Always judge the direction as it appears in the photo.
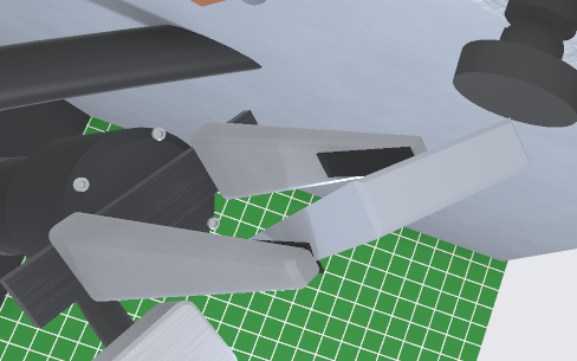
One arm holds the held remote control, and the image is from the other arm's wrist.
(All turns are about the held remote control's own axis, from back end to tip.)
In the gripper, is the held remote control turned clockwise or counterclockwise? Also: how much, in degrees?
18° clockwise
